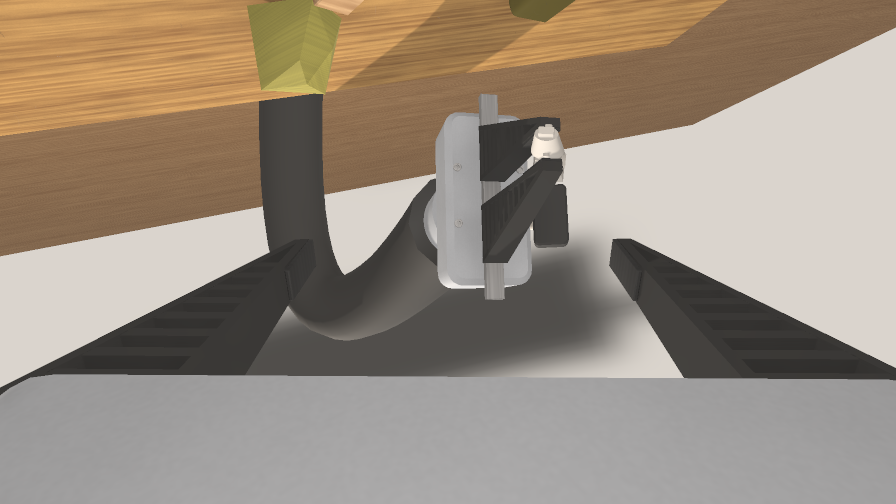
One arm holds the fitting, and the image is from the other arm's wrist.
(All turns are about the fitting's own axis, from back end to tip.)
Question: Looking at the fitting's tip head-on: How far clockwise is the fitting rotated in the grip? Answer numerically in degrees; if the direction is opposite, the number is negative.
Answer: 8
